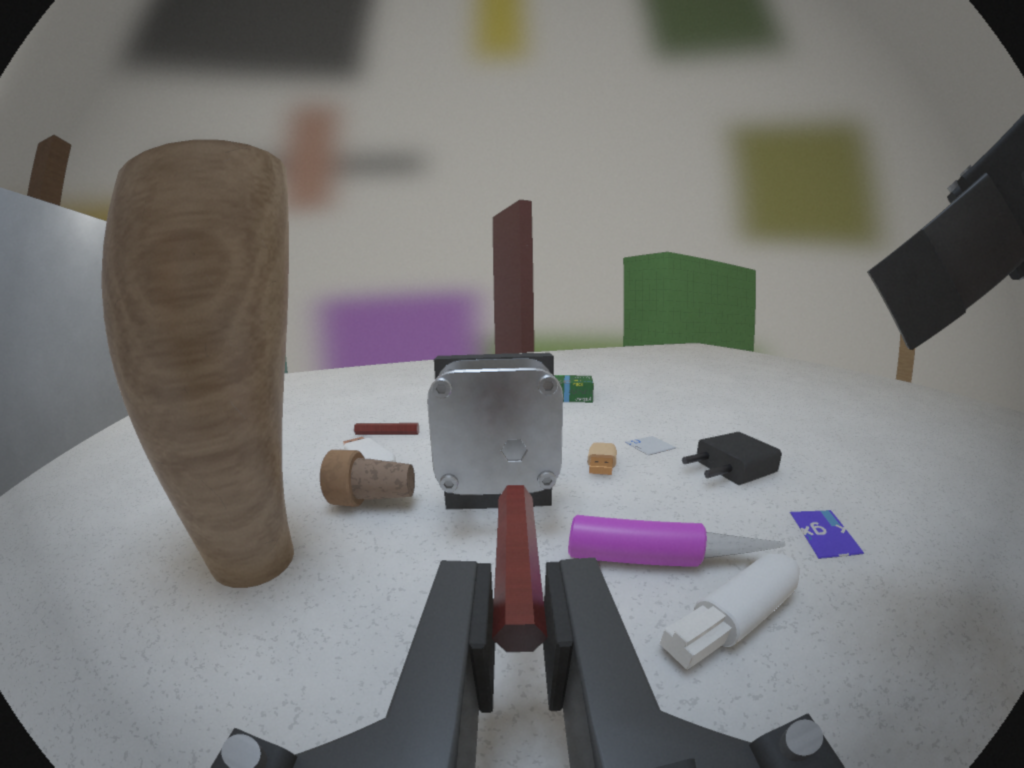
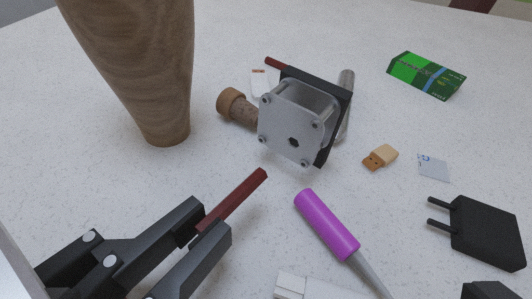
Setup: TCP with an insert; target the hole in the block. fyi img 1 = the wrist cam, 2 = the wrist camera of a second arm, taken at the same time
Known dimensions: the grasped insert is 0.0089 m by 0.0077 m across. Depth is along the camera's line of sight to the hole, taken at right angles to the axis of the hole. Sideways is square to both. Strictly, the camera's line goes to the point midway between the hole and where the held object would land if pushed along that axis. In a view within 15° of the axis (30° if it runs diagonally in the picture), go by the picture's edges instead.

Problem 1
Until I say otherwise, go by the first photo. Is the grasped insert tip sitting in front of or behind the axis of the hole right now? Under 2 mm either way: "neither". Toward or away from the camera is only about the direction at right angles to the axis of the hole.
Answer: neither
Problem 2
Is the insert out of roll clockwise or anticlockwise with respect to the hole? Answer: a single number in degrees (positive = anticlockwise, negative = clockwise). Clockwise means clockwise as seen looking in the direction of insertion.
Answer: 0
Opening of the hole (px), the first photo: (514, 450)
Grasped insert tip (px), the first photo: (515, 497)
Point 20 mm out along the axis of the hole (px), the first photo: (518, 476)
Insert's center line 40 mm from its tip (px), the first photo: (518, 606)
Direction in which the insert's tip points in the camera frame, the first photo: [-0.01, -0.21, 0.98]
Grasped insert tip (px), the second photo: (262, 172)
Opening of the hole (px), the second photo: (293, 142)
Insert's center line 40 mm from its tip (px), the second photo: (211, 221)
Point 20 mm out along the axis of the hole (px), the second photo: (275, 161)
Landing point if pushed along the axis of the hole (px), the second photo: (290, 142)
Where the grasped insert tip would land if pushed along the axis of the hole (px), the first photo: (509, 452)
